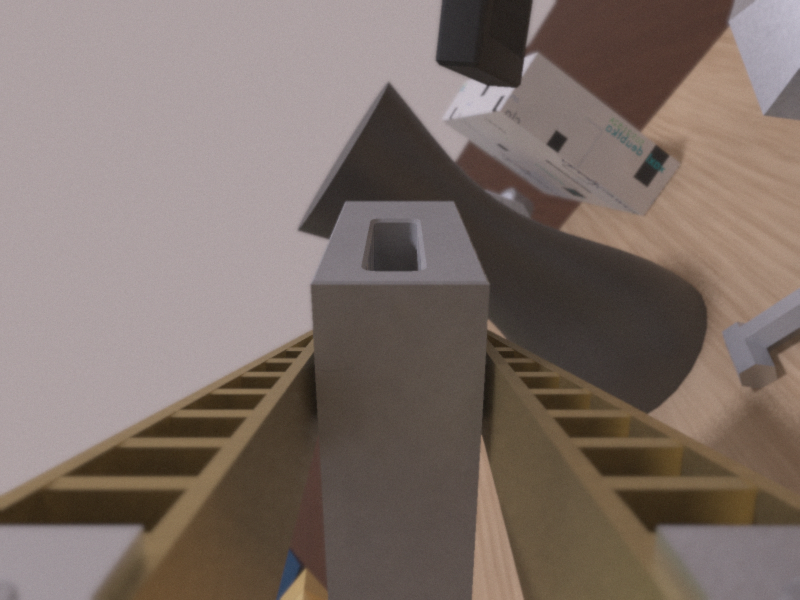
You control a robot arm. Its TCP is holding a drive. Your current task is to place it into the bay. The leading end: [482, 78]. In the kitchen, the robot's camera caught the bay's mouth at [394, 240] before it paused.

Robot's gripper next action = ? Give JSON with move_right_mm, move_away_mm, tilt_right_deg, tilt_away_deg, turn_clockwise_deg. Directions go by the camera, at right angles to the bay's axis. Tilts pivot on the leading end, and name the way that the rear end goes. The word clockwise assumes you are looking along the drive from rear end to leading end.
{"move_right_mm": -14.6, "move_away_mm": -11.3, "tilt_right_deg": -6, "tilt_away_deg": -5, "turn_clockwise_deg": -23}

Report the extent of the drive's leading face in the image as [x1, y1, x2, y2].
[438, 65, 517, 88]

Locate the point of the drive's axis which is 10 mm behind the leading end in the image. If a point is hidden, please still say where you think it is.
[490, 15]

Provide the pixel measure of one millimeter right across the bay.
5.7

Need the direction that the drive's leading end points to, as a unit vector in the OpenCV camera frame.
[-0.10, 0.96, 0.27]

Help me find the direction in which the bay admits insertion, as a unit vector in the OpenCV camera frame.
[0.00, 0.93, 0.35]

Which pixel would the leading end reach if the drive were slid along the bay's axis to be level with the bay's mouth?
[475, 226]

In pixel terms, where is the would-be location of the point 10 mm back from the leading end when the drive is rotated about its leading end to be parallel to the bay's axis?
[485, 14]
